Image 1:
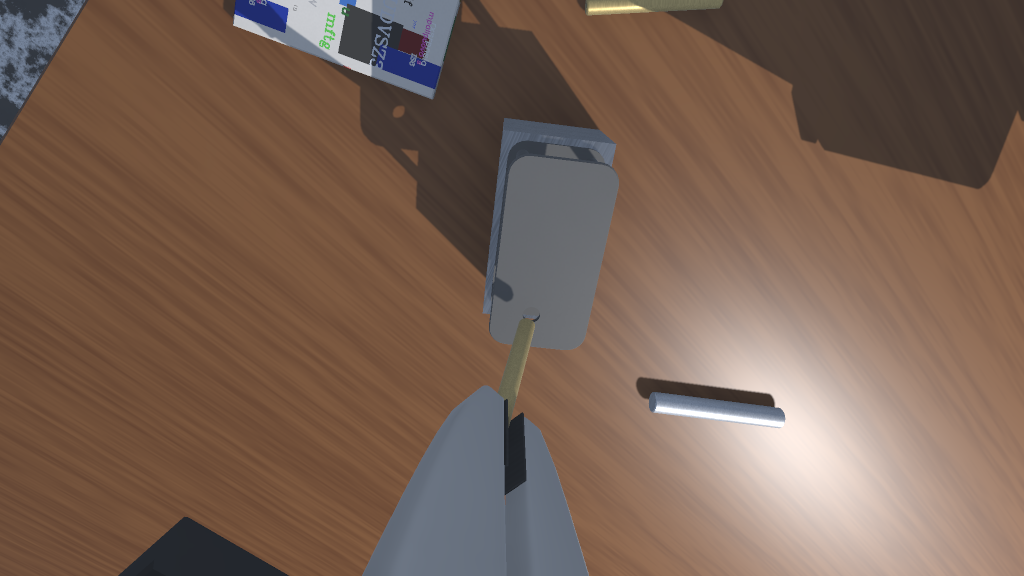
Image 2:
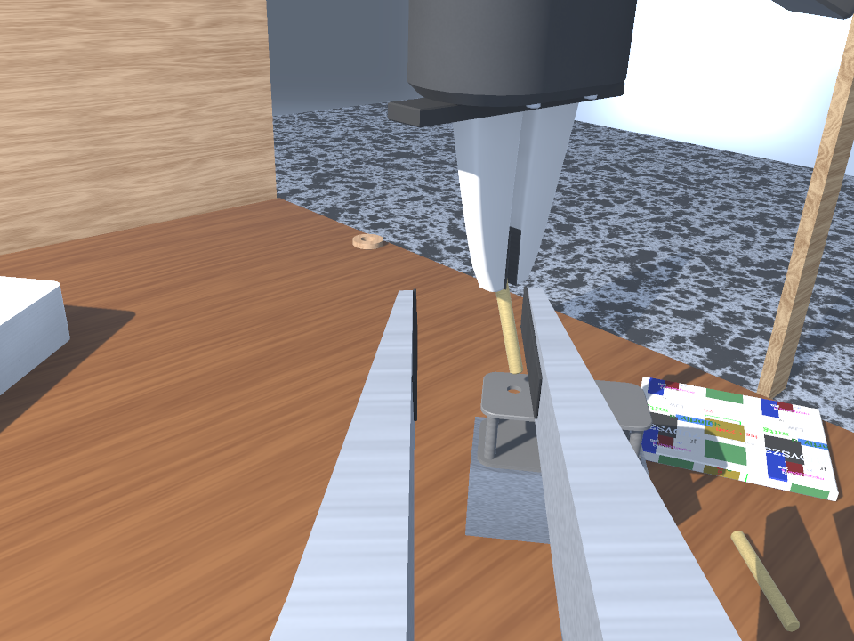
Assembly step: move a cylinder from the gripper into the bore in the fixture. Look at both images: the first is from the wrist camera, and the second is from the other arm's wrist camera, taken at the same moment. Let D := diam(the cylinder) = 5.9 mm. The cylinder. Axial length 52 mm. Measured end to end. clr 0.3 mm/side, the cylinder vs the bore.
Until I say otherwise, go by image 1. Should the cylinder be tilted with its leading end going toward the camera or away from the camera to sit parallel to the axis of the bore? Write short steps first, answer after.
Leading end at x=527, y=323
30 mm back along its center line: x=508, y=389
If it were straight, that would be at x=530, y=374
The difference has a component of 16.2 px away from the camera
At about 2.7 px/mm, that's 16.2 / 2.7 = 6.0 mm
Its tail end leans asin(6.0 / 30) = 12° that way, so its leading end points toward the camera
So: Away
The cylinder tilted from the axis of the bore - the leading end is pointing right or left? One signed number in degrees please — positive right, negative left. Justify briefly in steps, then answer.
Leading end at x=527, y=323
30 mm back along its center line: x=508, y=389
If it were straight, that would be at x=530, y=374
The difference has a component of 23.6 px left
At about 3.31 px/mm, that's 23.6 / 3.31 = 7.1 mm
Its tail end leans asin(7.1 / 30) = 14° that way, so its leading end points right
So: 14
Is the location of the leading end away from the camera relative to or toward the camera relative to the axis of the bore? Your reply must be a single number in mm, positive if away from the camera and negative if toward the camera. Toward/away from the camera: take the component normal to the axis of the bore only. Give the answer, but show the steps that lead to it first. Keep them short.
Image 1: leading end at x=527, y=323, bore at x=531, y=314
Image 2: leading end at x=516, y=372, bore at x=514, y=389
Let g be the gap along the axis, d the offset away from image 1's camera, and s the offset to the right in image 1
s ≈ -1.7 mm
In image 1 it looks 3.0 mm out along the axis: 0.49 g + 0.87 d + 0.01 s = 3.0
In image 2 it looks 7.5 mm out along the axis: 0.86 g - 0.12 d - 0.49 s = 7.5
Solving: g = 7.6 mm, d = -0.8 mm
So: -0.8
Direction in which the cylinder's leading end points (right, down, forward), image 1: [0.22, -0.60, 0.76]
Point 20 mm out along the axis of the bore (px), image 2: x=518, y=349
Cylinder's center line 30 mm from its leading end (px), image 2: x=505, y=306
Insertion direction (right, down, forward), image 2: [-0.03, 0.90, 0.43]
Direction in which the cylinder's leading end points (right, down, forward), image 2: [0.19, 0.96, 0.22]
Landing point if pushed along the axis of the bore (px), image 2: x=515, y=387
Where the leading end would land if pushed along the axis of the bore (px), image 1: x=526, y=313
